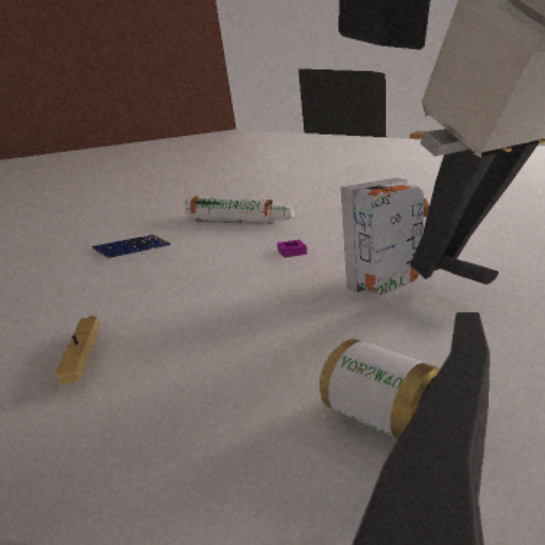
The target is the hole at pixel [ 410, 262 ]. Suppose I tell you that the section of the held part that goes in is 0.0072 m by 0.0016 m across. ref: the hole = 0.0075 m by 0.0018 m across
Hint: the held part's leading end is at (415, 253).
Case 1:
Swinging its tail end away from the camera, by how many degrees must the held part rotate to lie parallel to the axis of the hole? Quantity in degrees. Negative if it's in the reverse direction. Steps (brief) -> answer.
If it were straight, the held part would be seen about 52° from end-on
It's seen about 52° from end-on
Its tail end leans 52 - 52 = 0°
Answer: 0
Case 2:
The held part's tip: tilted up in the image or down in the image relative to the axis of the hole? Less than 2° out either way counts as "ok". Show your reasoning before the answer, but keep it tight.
Tip at (415, 253)
50 mm back along its center line: (479, 273)
If it were straight, that would be at (479, 273)
The difference has a component of 0.0 px up in the image
At about 1.71 px/mm, that's 0.0 / 1.71 = 0.0 mm
Its tail end leans asin(0.0 / 50) = 0° that way
Answer: ok
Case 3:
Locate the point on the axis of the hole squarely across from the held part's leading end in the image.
(412, 262)
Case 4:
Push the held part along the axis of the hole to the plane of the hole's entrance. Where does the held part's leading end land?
(413, 252)
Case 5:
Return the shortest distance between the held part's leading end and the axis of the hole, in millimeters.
6.3 mm
